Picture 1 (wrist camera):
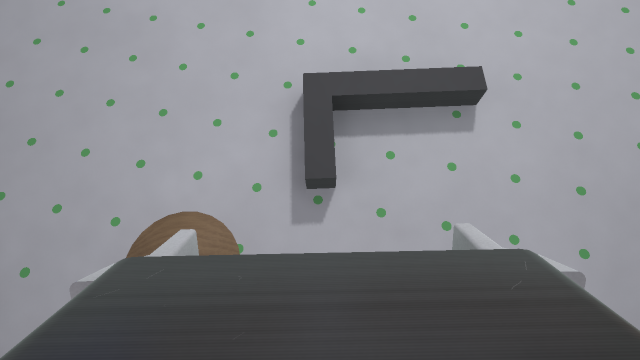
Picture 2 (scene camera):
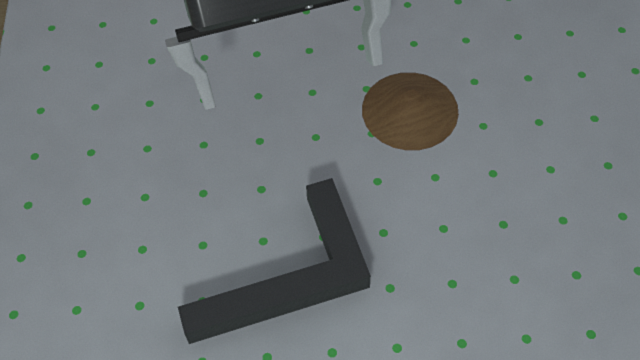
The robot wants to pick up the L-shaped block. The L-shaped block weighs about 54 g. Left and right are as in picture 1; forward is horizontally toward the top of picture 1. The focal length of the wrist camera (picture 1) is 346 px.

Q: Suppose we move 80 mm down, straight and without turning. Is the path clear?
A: No.

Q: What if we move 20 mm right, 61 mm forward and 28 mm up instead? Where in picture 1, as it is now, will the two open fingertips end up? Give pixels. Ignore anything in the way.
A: [242, 82] and [505, 76]

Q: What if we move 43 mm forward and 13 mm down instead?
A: [217, 165] and [431, 159]
